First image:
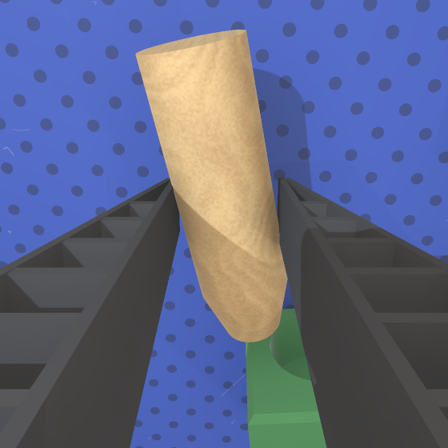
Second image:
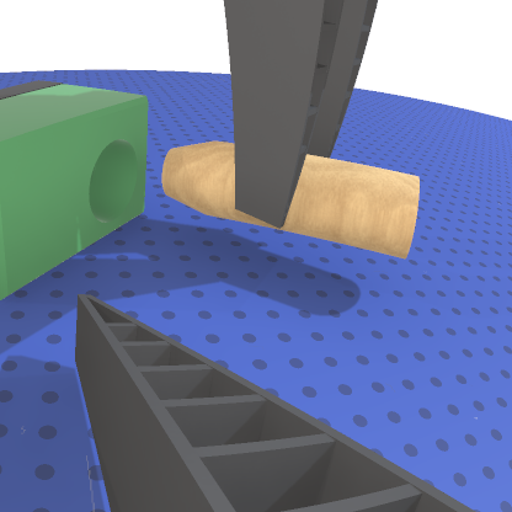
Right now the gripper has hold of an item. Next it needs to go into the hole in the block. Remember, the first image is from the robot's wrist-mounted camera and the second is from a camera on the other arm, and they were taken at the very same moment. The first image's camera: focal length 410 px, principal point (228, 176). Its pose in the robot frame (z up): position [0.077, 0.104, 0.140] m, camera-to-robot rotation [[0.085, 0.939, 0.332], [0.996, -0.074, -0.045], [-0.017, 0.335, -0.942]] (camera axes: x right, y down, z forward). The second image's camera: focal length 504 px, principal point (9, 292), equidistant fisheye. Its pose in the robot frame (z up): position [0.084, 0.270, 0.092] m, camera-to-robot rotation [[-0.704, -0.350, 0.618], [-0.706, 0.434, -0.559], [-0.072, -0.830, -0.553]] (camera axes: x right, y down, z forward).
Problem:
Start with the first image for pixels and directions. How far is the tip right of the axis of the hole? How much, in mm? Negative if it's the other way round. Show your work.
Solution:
Tip at (252, 320), hole at (315, 344)
Gap along the axis ≈ 12.4 mm
Pushed straight in, it lands at (254, 349)
Its miss has a component of 60.6 px left
Scale that way ≈ 2.85 px/mm
Offset = 60.6 / 2.85 = 21.3 mm
Answer: -21.3

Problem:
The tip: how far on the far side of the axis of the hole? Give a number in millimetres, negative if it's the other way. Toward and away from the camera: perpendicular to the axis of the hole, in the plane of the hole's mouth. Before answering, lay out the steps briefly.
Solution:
The first image: tip at (252, 320), hole at (315, 344)
The second image: tip at (171, 172), hole at (114, 181)
Let g be the gap along the axis, d the offset away from the first image's camera, and s the offset to the right in the first image
s ≈ -21.3 mm
In the first image it looks 6.4 mm out along the axis: 0.74 g + 0.67 d + 0.06 s = 6.4
In the second image it looks -9.7 mm across the axis (down is positive): 0.94 d + 0.35 s = -9.7
Solving: g = 12.5 mm, d = -2.4 mm
Answer: -2.4

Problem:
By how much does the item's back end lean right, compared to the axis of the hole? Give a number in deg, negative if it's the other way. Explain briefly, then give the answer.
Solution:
Tip at (252, 320)
50 mm back along its center line: (224, 192)
If it were straight, that would be at (241, 185)
The difference has a component of 16.6 px left
At about 3.32 px/mm, that's 16.6 / 3.32 = 5.0 mm
Its back end leans asin(5.0 / 50) = 6° that way, so its tip points right
Answer: -6

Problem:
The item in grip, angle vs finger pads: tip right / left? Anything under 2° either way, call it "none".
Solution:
Right

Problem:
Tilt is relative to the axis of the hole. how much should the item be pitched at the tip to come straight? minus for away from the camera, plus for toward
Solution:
+5°

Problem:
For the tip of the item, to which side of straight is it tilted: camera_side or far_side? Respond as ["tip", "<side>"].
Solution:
["tip", "far_side"]
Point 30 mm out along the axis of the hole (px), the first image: (314, 271)
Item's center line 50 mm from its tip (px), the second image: (296, 192)
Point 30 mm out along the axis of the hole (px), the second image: (186, 202)
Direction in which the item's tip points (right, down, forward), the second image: [-0.77, -0.23, 0.60]
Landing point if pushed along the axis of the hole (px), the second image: (144, 165)
